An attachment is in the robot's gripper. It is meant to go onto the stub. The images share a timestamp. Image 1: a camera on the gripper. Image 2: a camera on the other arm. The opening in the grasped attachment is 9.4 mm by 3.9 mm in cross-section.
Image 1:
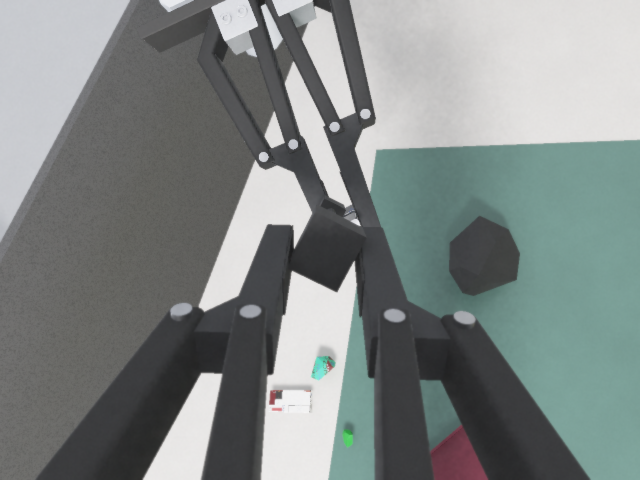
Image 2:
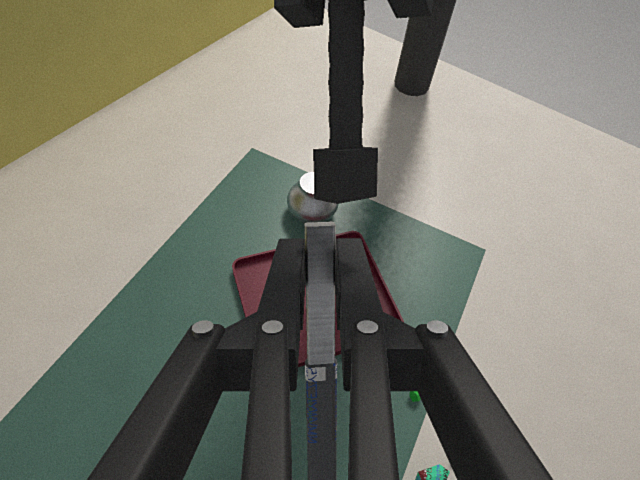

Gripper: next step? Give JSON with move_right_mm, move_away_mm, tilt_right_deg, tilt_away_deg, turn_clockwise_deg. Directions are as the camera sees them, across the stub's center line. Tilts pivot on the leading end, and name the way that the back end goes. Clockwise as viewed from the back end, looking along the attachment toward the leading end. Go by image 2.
{"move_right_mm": -7.4, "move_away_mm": 8.5, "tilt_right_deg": 0, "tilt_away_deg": -6, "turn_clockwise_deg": 35}
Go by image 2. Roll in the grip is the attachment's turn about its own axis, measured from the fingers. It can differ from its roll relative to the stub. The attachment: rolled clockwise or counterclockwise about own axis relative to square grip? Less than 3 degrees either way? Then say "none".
Clockwise
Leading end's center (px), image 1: [326, 215]
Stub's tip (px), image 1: [349, 226]
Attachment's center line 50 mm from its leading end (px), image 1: [326, 240]
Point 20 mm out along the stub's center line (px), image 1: [350, 230]
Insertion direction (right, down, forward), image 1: [0.06, -0.12, 0.99]
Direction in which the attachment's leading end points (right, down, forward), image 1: [0.02, -0.21, 0.98]
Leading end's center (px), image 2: [345, 198]
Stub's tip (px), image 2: [319, 224]
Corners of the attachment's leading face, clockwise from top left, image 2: [312, 199], [352, 192], [378, 196], [337, 204]
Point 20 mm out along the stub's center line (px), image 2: [319, 157]
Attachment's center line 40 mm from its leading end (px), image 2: [346, 39]
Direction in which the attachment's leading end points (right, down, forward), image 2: [0.01, 0.96, 0.27]
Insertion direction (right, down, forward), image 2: [0.01, 0.93, 0.37]
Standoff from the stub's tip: 10.6 mm
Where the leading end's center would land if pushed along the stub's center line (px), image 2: [345, 234]
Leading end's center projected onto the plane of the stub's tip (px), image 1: [327, 214]
